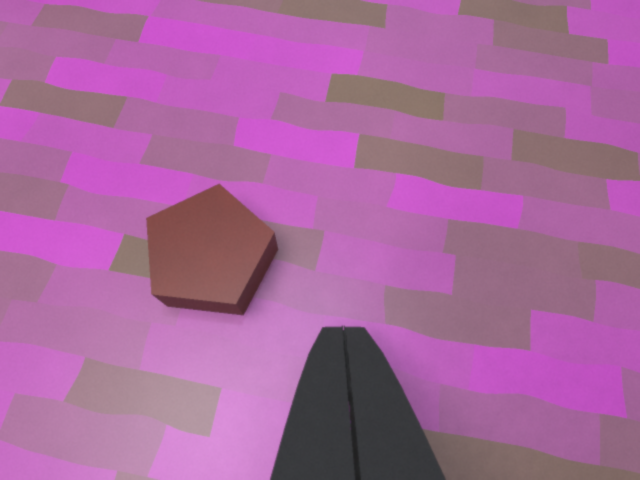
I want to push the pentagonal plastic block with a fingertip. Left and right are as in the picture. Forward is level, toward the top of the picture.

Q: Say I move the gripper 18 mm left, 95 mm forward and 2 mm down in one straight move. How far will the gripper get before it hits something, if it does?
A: All the way

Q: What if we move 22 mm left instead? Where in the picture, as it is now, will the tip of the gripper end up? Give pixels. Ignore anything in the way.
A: (283, 330)

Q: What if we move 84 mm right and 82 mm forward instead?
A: (528, 145)

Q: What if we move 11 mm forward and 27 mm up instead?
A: (346, 281)

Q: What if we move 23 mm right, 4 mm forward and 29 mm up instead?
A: (420, 299)
